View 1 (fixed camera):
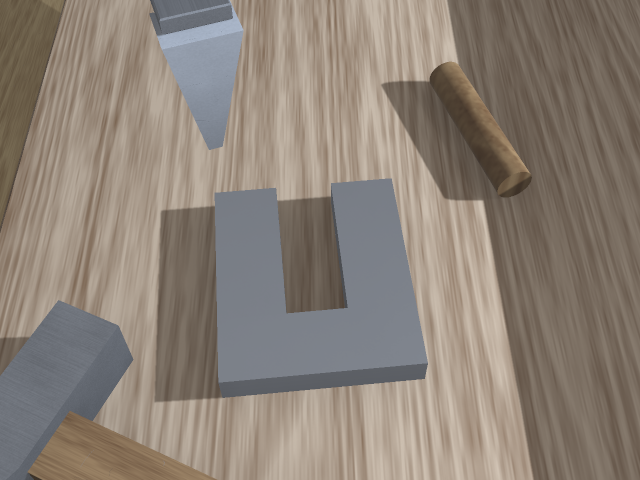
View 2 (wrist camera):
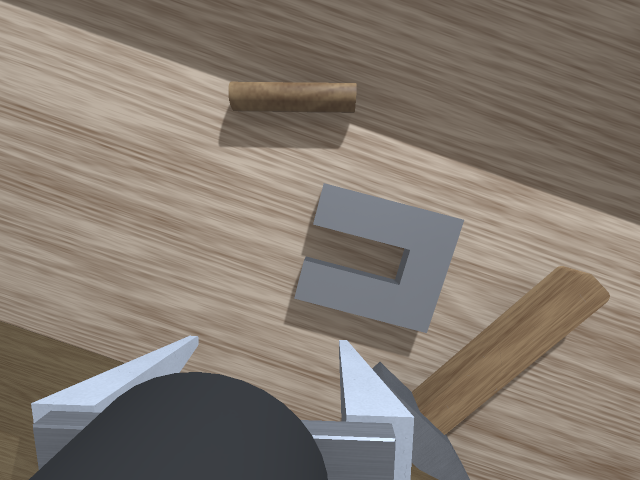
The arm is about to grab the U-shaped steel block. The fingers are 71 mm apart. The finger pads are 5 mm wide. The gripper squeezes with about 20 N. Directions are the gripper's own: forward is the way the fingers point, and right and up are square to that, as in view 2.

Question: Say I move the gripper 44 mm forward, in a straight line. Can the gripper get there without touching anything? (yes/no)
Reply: yes

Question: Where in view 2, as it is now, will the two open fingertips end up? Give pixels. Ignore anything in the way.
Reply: (228, 307) and (337, 310)

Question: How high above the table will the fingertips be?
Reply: 34 mm

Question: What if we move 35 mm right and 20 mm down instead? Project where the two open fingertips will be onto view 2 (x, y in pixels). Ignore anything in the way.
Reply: (268, 378) and (408, 383)

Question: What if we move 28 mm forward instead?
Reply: (219, 317) and (337, 320)

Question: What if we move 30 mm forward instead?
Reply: (220, 316) and (337, 319)

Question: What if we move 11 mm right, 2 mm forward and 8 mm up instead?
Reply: (219, 324) and (360, 328)

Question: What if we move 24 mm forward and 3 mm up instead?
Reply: (216, 316) and (337, 319)

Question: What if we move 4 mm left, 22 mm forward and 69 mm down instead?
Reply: (214, 428) and (329, 432)
